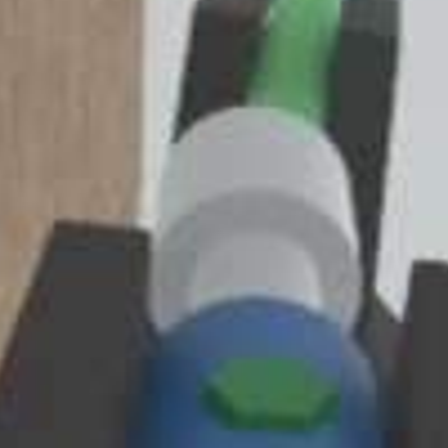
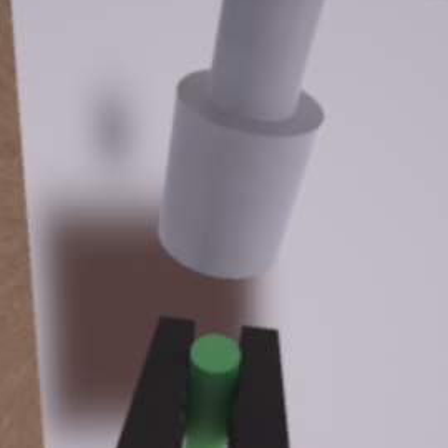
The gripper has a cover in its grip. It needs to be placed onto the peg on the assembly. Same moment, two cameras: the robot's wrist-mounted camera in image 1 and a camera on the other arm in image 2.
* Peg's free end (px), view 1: [282, 125]
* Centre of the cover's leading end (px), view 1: [253, 195]
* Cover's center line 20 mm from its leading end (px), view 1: [254, 287]
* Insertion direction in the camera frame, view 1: [0.09, -0.53, 0.84]
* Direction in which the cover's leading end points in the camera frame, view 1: [-0.01, -0.47, 0.88]
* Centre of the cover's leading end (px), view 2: [220, 239]
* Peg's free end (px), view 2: [215, 353]
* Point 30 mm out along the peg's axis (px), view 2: [232, 207]
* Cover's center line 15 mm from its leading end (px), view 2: [241, 142]
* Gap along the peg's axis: 22.3 mm
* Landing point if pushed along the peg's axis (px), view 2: [210, 341]
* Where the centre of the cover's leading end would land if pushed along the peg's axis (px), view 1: [274, 102]
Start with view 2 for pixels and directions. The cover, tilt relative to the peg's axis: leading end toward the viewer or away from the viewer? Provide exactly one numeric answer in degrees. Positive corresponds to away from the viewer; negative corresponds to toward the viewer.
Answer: -5
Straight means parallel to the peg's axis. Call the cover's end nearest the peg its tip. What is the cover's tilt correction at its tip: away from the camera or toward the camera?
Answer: The tip needs 5° away from the camera.
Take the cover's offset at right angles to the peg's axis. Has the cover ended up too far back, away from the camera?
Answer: Yes
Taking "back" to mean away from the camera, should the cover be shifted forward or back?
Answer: forward
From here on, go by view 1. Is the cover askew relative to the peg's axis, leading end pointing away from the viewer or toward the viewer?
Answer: Away
